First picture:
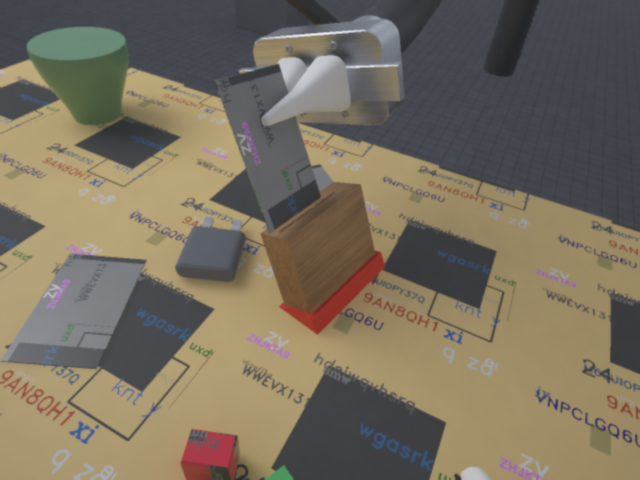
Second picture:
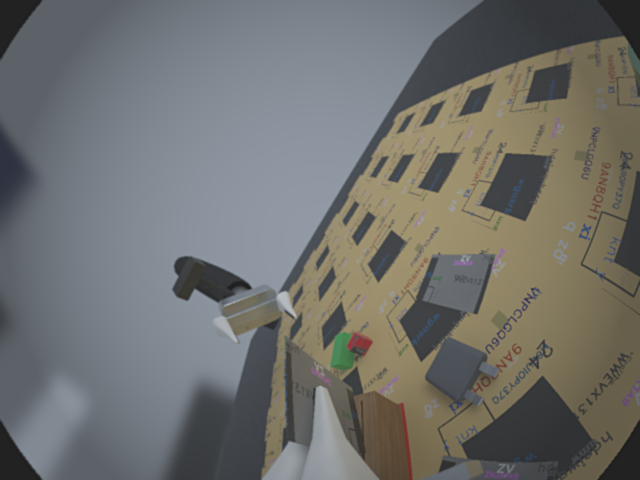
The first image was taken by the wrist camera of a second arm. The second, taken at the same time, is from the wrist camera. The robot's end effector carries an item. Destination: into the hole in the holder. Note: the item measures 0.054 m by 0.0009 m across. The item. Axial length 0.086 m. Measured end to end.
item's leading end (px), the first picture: (297, 214)
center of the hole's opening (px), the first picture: (309, 210)
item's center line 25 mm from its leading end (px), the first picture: (284, 175)
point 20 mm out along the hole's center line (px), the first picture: (301, 181)
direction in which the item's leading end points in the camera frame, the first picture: [0.29, 0.90, 0.32]
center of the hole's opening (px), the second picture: (362, 433)
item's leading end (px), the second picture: (358, 419)
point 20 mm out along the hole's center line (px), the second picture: (347, 429)
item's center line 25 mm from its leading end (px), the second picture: (343, 413)
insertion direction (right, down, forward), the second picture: [0.60, 0.72, 0.36]
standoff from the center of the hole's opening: 3.5 mm
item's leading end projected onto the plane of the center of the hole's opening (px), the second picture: (360, 420)
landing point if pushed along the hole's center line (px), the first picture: (298, 219)
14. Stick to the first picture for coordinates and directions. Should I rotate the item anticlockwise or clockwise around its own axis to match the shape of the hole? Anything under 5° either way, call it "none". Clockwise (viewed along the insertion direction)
clockwise
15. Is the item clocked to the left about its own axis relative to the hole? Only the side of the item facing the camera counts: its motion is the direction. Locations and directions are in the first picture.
no
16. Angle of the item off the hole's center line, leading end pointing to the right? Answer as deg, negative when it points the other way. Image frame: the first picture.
3
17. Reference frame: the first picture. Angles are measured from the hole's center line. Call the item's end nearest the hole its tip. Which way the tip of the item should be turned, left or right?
It should be turned to the left.
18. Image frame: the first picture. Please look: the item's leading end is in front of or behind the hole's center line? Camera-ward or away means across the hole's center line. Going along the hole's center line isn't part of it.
in front
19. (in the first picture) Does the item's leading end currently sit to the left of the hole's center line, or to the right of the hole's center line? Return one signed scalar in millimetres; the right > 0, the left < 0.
-7.8
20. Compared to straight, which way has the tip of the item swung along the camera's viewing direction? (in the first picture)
Toward the camera
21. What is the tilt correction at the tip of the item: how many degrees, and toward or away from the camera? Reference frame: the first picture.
9° away from the camera
